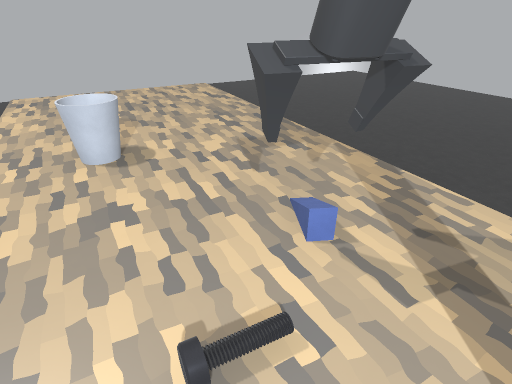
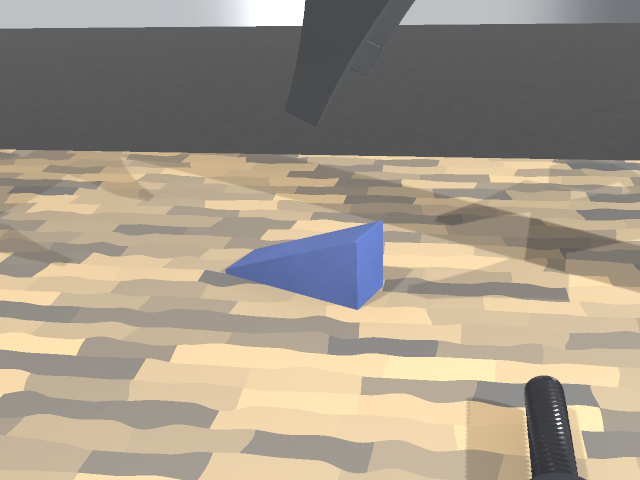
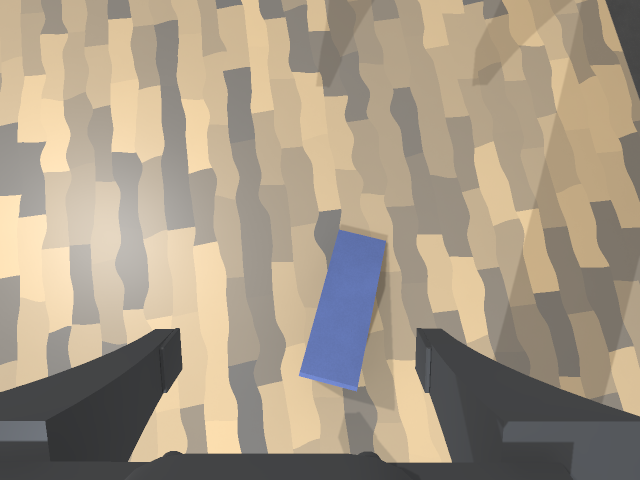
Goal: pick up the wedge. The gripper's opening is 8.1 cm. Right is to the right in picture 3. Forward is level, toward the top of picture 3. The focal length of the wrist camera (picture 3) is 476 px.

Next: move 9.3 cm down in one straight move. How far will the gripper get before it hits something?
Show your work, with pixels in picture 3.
Path of the gripper's tip: (298, 348) to (308, 352)
Height above the table: 11.7 cm to 2.4 cm
Nothing is in the way.
Answer: All the way

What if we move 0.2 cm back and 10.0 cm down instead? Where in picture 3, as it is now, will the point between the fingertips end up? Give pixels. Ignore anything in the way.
(308, 355)

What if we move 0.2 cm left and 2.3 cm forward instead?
(292, 281)
